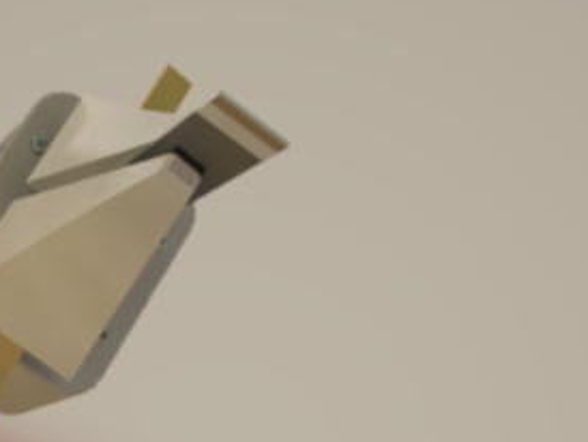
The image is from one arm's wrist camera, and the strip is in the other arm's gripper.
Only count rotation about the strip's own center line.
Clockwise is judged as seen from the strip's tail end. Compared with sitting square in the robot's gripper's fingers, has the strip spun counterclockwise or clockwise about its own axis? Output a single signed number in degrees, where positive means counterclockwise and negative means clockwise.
-5

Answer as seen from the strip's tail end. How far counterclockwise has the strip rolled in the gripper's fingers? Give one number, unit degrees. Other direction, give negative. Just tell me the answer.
-5
